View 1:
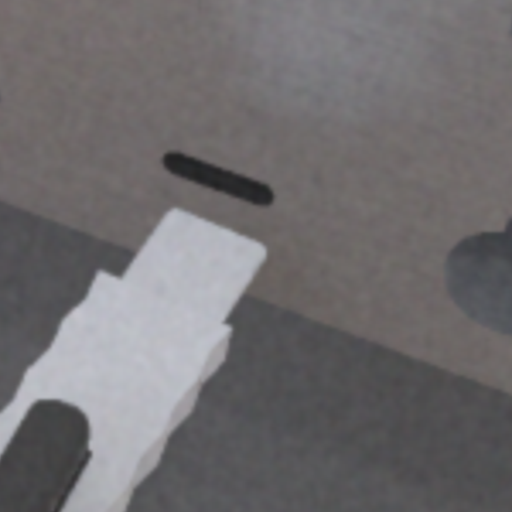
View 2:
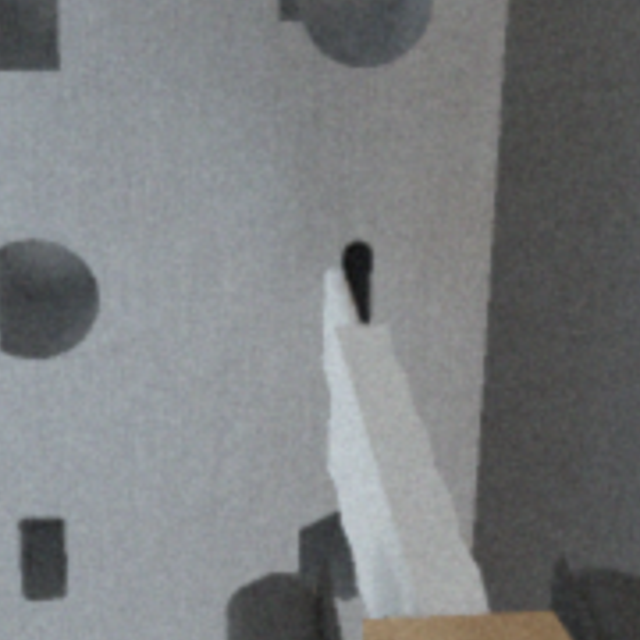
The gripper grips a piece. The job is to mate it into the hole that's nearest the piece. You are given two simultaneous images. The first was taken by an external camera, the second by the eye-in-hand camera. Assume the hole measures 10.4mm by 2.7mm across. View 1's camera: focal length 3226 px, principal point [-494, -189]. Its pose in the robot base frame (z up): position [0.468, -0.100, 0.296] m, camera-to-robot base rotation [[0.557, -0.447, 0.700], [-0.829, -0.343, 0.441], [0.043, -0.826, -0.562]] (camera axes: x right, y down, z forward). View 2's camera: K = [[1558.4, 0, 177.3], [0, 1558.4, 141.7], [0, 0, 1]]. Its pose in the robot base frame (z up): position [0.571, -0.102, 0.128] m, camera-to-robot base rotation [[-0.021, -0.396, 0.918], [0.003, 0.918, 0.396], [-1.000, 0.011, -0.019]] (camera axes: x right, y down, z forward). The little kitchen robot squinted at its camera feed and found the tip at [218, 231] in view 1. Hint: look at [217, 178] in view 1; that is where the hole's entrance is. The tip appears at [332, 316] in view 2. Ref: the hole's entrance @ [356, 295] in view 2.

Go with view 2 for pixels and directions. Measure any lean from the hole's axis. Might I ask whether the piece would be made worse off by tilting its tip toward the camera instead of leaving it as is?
Yes
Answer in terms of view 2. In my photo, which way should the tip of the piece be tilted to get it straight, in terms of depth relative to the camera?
Away from the camera
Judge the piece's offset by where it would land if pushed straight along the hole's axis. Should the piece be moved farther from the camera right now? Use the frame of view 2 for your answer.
Yes
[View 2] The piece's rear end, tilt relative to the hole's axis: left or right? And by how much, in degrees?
right, 1 degree
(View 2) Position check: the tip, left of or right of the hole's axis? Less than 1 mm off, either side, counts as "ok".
left
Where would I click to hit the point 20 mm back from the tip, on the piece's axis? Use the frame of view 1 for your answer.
[122, 372]
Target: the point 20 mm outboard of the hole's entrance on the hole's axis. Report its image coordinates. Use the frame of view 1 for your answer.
[140, 310]
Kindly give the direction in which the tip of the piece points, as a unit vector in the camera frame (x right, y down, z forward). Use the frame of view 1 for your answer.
[0.54, -0.48, 0.69]
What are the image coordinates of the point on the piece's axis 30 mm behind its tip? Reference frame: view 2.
[404, 550]
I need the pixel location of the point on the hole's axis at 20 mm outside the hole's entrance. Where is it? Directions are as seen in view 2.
[390, 407]
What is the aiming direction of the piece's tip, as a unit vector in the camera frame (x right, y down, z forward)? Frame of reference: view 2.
[-0.06, -0.38, 0.92]
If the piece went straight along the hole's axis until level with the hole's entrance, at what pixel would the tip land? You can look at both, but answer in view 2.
[317, 263]
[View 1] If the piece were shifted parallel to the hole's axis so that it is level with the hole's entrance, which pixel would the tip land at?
[258, 161]
